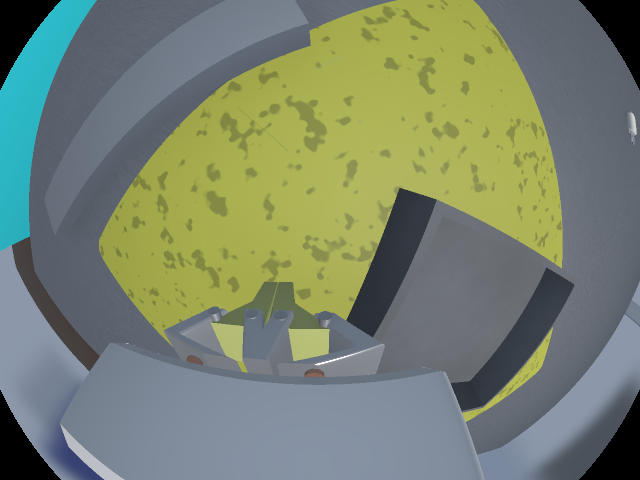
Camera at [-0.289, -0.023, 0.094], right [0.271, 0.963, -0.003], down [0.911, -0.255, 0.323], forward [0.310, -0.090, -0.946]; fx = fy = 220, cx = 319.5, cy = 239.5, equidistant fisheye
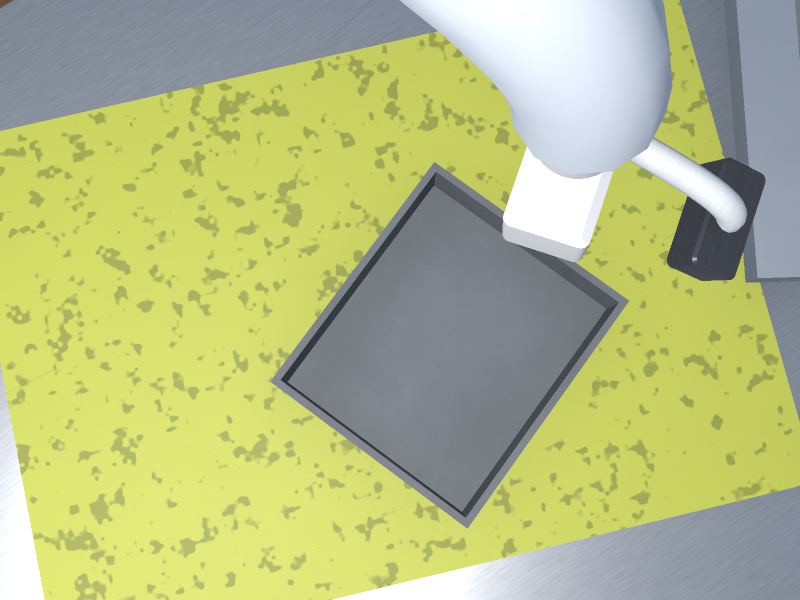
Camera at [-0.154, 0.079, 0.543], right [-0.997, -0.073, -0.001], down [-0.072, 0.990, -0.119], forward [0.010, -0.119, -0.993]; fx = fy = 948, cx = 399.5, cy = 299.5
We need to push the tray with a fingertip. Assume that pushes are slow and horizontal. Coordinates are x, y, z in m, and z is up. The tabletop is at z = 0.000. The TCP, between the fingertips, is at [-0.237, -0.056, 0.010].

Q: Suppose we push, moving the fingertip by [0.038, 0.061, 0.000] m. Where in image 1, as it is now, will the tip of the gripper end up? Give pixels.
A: [414, 328]

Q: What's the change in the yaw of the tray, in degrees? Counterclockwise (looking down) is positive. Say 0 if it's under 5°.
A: 0
